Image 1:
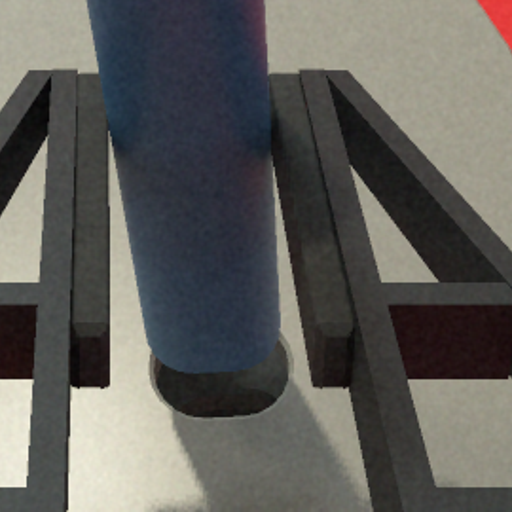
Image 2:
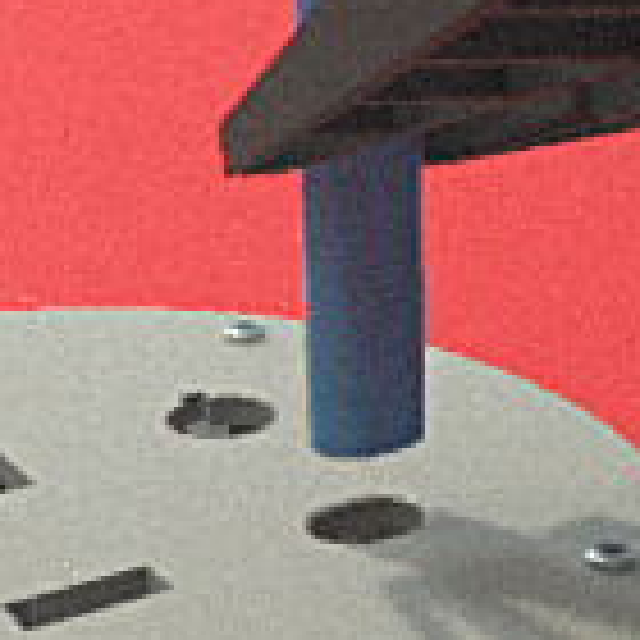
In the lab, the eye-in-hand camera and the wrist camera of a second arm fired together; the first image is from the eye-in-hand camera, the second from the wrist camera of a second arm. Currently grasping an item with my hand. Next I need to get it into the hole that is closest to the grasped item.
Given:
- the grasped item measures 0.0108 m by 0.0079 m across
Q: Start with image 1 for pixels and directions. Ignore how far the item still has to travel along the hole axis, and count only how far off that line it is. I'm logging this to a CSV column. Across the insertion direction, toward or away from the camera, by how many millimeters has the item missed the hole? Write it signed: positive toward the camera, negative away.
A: 0.6

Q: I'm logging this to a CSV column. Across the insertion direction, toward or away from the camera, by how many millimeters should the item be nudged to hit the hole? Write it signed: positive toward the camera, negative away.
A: -0.6

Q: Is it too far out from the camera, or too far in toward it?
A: Too far in toward the camera, 0.6 mm.
